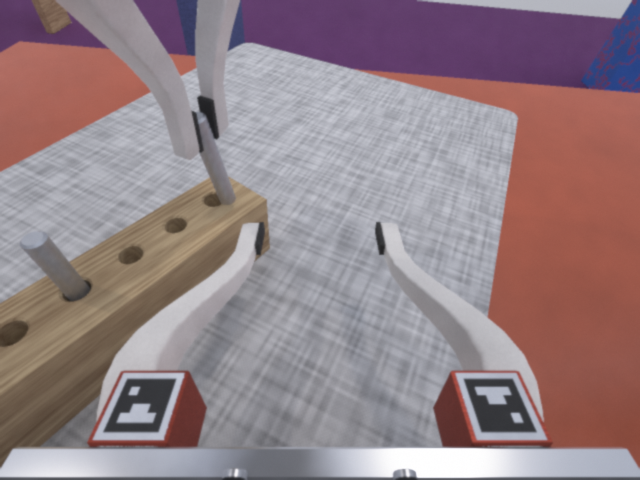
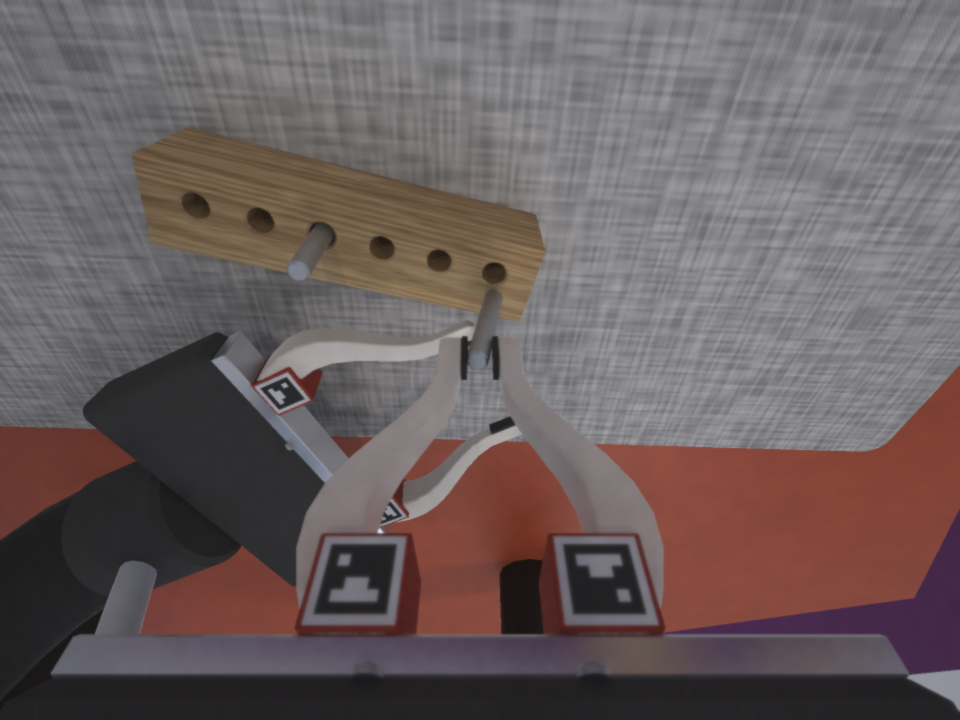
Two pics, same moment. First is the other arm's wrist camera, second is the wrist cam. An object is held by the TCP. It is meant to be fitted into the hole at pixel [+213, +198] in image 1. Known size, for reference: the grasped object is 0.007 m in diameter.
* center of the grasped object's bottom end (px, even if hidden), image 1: [228, 200]
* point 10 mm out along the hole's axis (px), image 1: [209, 181]
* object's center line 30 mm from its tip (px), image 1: [206, 146]
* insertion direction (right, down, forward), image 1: [-0.07, 0.66, 0.75]
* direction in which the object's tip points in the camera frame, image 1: [0.05, 0.57, 0.82]
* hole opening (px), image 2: [494, 274]
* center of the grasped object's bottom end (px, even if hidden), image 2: [493, 296]
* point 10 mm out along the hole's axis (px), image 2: [494, 288]
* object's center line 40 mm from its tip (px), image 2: [478, 357]
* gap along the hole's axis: 2.5 mm
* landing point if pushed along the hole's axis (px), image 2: [493, 293]
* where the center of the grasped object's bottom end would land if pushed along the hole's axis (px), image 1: [229, 204]

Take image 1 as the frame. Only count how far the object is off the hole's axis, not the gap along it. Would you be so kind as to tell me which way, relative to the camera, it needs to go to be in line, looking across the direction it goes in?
Away from the camera

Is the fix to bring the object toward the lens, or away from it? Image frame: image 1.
Away from the lens, 5.3 mm.

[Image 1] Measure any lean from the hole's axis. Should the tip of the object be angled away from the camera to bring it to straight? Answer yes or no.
no

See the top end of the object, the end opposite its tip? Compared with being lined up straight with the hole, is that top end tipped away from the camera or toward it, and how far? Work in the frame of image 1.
Toward the camera, 4 degrees.

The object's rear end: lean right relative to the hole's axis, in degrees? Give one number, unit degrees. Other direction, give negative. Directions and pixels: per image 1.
-8

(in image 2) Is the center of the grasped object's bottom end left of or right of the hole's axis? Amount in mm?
left, 0.5 mm
